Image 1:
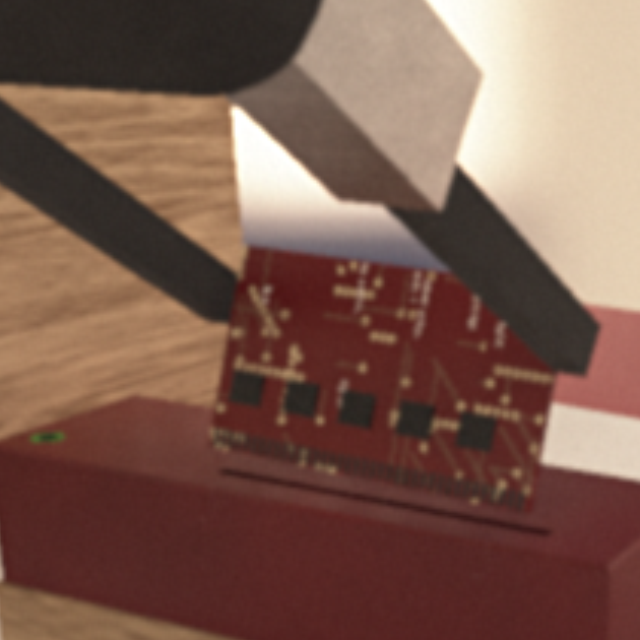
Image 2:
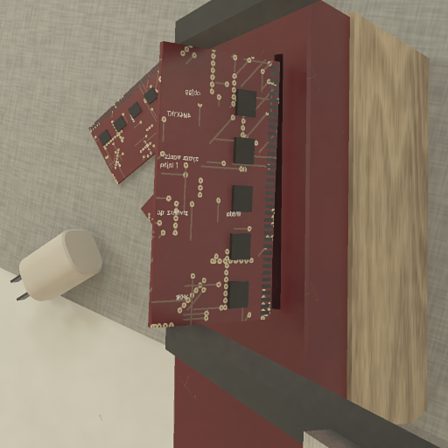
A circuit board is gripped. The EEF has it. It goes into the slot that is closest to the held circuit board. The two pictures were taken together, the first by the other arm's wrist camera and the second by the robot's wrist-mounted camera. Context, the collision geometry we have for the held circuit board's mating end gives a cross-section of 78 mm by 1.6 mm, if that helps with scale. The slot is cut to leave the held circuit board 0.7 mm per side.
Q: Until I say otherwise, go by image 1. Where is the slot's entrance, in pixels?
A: (375, 500)
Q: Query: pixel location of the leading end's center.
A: (360, 477)
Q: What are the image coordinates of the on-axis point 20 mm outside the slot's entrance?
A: (372, 405)
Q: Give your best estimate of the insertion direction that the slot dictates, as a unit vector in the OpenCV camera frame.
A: [-0.02, 0.94, 0.33]
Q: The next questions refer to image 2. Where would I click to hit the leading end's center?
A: (273, 190)
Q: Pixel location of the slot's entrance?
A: (277, 181)
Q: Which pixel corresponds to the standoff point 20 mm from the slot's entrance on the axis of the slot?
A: (246, 179)
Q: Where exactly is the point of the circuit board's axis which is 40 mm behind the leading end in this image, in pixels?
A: (165, 184)
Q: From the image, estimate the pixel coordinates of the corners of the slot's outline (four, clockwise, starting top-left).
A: (274, 56), (283, 55), (280, 308), (271, 307)
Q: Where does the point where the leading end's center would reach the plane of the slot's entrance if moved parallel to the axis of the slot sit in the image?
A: (280, 190)
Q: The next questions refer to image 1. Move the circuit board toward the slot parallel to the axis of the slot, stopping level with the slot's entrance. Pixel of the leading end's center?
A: (361, 499)
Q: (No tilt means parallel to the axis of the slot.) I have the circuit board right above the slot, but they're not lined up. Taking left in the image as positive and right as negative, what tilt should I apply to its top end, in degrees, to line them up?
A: 13°
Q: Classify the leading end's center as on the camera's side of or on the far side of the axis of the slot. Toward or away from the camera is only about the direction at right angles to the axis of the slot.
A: Far side
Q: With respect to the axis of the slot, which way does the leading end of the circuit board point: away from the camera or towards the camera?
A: Towards
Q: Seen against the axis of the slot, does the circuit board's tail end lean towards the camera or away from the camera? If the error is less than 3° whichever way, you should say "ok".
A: Away
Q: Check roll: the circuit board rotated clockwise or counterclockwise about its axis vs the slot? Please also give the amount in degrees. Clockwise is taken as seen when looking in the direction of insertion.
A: Clockwise, 1°
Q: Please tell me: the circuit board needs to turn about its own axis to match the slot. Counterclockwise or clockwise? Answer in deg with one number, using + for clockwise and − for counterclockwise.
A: -1
